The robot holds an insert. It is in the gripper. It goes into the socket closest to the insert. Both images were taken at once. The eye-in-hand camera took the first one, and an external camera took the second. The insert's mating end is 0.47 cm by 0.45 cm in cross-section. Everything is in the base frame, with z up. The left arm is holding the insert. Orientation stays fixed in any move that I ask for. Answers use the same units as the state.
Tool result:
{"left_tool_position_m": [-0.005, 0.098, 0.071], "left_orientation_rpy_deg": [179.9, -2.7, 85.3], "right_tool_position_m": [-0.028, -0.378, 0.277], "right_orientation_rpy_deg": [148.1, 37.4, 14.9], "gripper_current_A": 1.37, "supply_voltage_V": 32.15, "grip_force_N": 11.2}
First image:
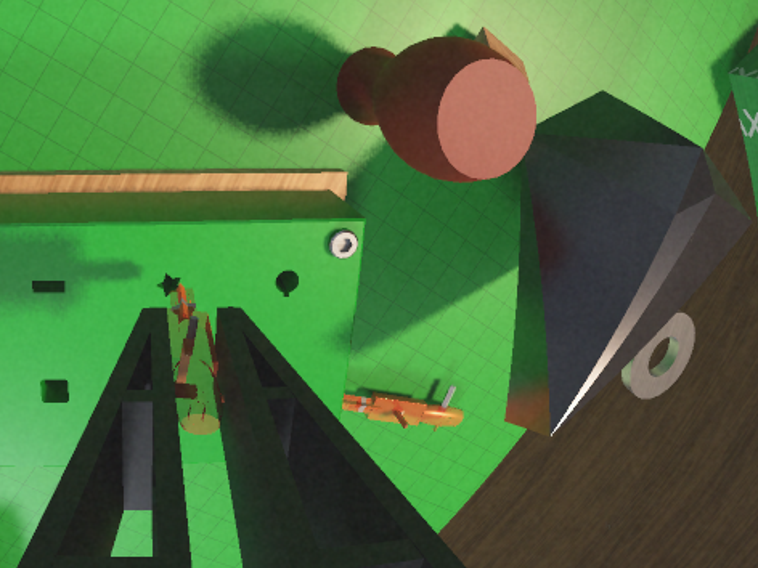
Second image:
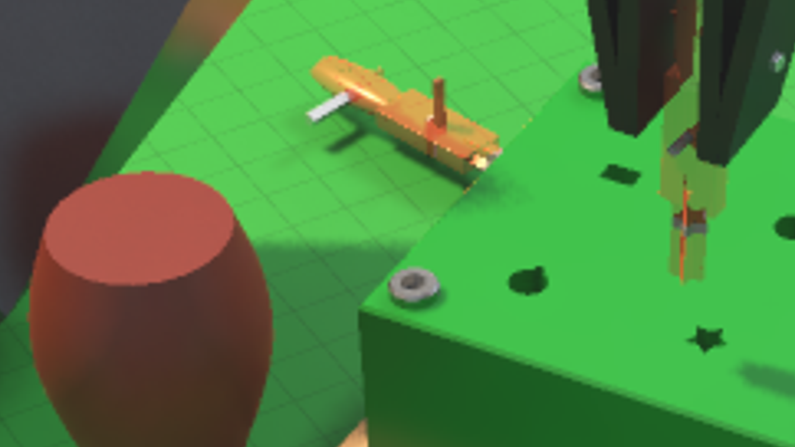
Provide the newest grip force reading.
11.2 N
